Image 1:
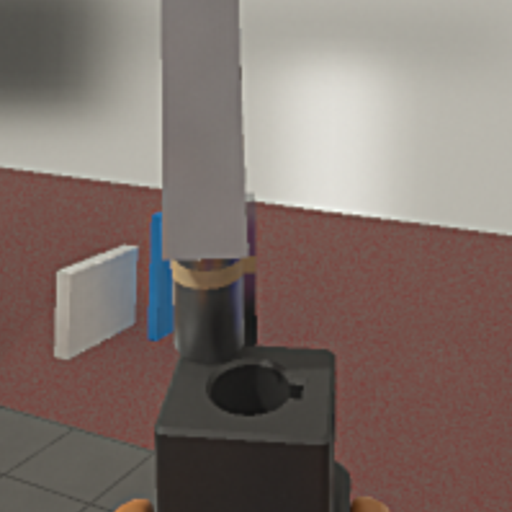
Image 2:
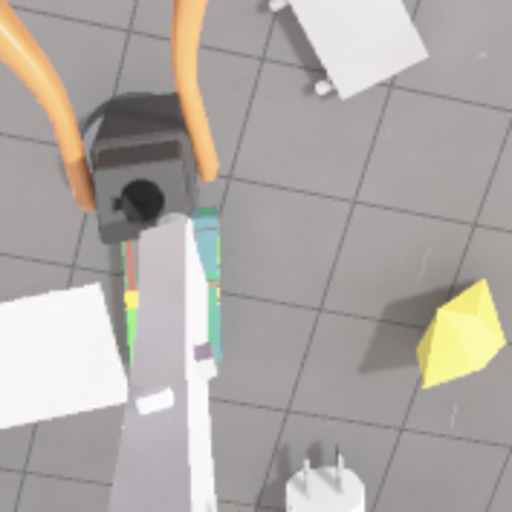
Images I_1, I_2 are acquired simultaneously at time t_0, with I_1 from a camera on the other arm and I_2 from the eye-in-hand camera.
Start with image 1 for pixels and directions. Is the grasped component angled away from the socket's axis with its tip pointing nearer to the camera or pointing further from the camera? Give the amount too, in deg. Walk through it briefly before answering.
Tip at [209, 342]
30 mm back along its center line: [202, 27]
If it were straight, that would be at [202, 27]
The difference has a component of 0.0 px nearer to the camera
At about 2.72 px/mm, that's 0.0 / 2.72 = 0.0 mm
Its back end leans asin(0.0 / 30) = 0° that way
Answer: 0 degrees
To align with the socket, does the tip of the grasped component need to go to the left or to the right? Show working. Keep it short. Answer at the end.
Tip at [209, 342], socket at [250, 385]
Gap along the axis ≈ 0.2 mm
Pushed straight in, it lands at [209, 343]
Its miss has a component of 39.9 px to the left
Scale that way ≈ 11.16 px/mm
Offset = 39.9 / 11.16 = 3.6 mm
Answer: Right
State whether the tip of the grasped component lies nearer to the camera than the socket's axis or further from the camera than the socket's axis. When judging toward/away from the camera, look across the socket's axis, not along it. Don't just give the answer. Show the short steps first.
Image 1: tip at [209, 342], socket at [250, 385]
Image 2: tip at [174, 232], socket at [141, 202]
Let g be the gap along the axis, d the offset away from image 1's camera, and s the offset to the right in image 1
s ≈ -3.6 mm
In image 1 it looks 3.7 mm out along the axis: 0.81 g + 0.59 d + 0.02 s = 3.7
In image 2 it looks 4.1 mm out along the axis: 0.31 g + 0.87 d + 0.39 s = 4.1
Solving: g = 0.1 mm, d = 6.3 mm
Answer: Further
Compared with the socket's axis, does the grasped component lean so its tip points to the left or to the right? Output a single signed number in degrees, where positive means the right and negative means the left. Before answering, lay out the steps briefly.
Tip at [209, 342]
30 mm back along its center line: [202, 27]
If it were straight, that would be at [202, 27]
The difference has a component of 0.0 px to the left
At about 11.6 px/mm, that's 0.0 / 11.6 = 0.0 mm
Its back end leans asin(0.0 / 30) = 0° that way
Answer: 0
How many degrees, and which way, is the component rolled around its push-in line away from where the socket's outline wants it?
9° counterclockwise.
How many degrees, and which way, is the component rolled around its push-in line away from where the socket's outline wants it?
9° counterclockwise.
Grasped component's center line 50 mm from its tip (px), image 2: [170, 394]
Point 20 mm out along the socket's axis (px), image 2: [134, 247]
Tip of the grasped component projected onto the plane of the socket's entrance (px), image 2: [174, 232]
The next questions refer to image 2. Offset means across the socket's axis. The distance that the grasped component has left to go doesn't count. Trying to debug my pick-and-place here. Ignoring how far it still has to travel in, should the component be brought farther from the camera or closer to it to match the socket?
Closer
